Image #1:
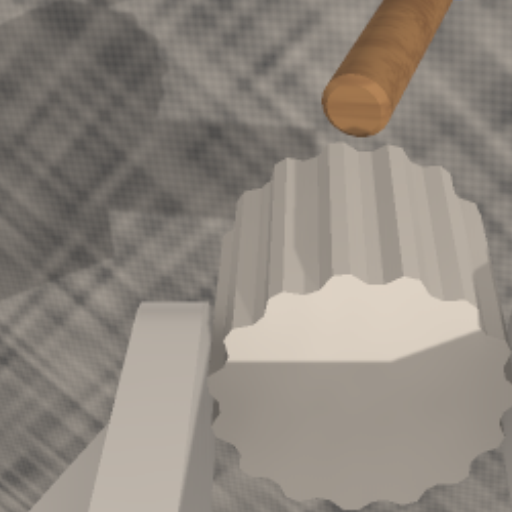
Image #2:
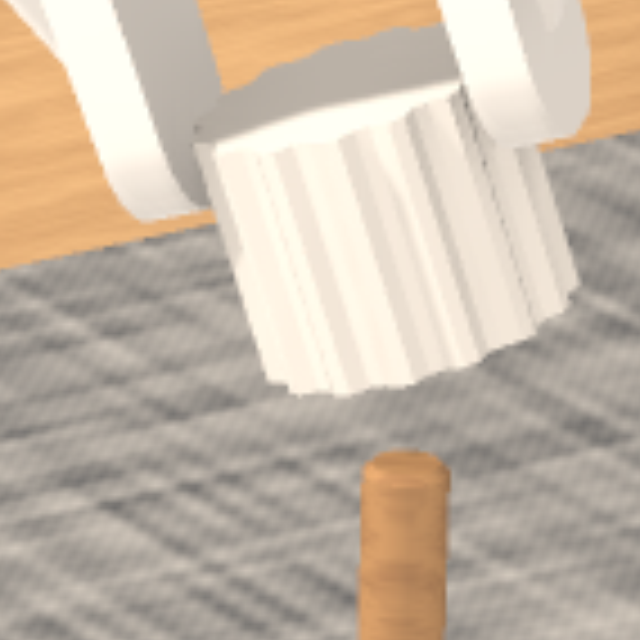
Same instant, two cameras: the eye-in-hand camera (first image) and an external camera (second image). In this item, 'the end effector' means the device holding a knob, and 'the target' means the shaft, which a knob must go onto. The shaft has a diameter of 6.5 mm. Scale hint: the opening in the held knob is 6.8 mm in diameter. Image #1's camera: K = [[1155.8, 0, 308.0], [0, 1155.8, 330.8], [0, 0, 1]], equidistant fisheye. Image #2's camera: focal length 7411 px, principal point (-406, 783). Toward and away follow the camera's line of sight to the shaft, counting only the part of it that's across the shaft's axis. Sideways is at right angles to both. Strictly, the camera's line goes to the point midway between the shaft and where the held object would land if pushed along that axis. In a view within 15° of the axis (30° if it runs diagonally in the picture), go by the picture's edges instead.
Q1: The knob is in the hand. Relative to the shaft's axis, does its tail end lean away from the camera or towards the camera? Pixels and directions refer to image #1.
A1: towards

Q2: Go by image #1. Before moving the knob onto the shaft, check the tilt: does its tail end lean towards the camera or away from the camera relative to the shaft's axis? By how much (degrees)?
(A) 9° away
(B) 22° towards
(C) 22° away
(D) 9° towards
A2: D

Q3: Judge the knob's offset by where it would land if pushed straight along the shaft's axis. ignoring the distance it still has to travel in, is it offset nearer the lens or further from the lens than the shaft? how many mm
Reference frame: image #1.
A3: further from the lens, 10.3 mm

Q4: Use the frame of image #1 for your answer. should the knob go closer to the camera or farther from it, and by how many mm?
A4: closer to the camera, 10.3 mm
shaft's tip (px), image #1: (353, 109)
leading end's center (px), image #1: (354, 259)
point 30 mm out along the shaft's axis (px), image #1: (235, 311)
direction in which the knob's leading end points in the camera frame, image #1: [0.00, -0.61, 0.79]
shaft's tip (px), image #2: (406, 462)
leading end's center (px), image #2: (422, 327)
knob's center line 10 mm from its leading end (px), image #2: (384, 206)
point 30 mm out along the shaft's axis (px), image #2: (417, 80)
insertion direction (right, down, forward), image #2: [0.02, 0.91, 0.42]
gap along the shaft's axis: 6.1 mm
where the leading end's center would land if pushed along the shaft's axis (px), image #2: (419, 402)
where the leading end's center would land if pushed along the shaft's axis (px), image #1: (372, 222)

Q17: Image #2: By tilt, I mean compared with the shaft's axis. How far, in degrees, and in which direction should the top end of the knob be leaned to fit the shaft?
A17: 18° to the right
